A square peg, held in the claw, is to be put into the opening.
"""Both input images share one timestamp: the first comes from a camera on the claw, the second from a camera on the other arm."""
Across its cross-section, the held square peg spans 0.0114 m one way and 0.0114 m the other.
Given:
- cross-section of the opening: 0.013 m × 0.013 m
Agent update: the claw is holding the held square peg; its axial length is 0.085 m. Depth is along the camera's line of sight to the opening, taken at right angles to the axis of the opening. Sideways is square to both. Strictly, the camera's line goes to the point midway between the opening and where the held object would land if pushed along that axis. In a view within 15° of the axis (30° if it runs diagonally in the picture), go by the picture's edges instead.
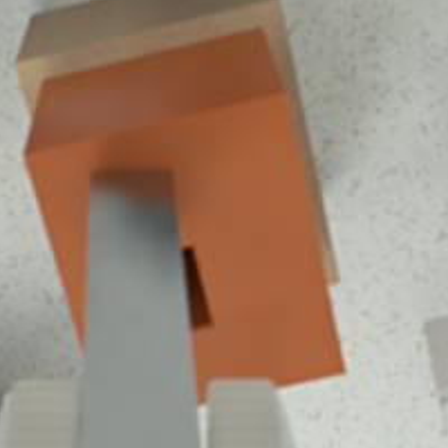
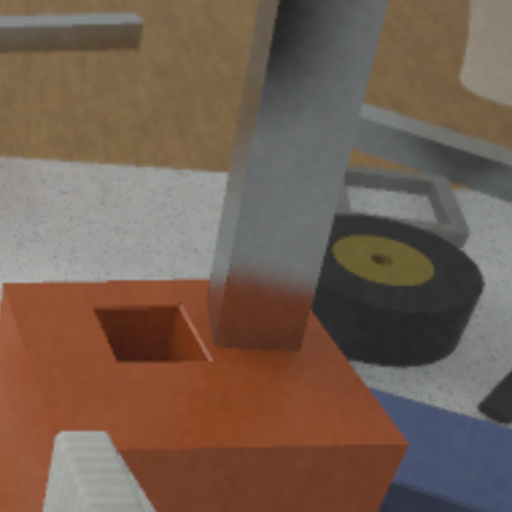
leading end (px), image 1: [131, 206]
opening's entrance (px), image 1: [159, 296]
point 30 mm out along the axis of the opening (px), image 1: [162, 405]
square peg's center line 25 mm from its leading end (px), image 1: [134, 298]
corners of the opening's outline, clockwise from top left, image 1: [104, 266], [192, 246], [213, 325], [127, 344]
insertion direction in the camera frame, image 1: [0.00, -0.36, 0.93]
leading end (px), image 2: [251, 324]
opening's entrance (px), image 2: [150, 332]
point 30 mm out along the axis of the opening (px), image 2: [193, 152]
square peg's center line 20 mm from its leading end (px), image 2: [275, 210]
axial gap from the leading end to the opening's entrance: 0.7 mm
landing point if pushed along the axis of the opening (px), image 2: [249, 328]
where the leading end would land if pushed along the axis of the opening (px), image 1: [131, 204]
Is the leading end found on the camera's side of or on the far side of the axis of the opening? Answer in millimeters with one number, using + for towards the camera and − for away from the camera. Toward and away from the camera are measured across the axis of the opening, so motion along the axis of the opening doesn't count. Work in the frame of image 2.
-7.3
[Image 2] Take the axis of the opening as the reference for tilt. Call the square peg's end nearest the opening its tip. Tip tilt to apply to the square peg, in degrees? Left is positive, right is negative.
+4.0°
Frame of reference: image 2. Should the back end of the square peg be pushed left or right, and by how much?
Right, 4.0°
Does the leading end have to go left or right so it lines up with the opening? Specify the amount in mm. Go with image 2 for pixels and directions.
13.0 mm left
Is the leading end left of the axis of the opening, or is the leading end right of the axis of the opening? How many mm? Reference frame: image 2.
13.0 mm right
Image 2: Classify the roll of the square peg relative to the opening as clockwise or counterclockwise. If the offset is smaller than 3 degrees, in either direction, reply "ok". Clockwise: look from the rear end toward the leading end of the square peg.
clockwise
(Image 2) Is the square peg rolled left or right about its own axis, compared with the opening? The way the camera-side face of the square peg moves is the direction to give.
left
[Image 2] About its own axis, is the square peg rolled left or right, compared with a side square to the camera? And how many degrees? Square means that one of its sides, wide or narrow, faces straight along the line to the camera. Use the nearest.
13.6 degrees right
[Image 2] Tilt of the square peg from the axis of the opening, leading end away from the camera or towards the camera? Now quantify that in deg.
2.4 degrees away
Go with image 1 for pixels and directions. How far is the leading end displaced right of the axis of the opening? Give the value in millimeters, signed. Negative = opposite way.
-3.9
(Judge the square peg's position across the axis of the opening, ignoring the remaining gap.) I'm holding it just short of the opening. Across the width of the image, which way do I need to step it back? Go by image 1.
To the right.
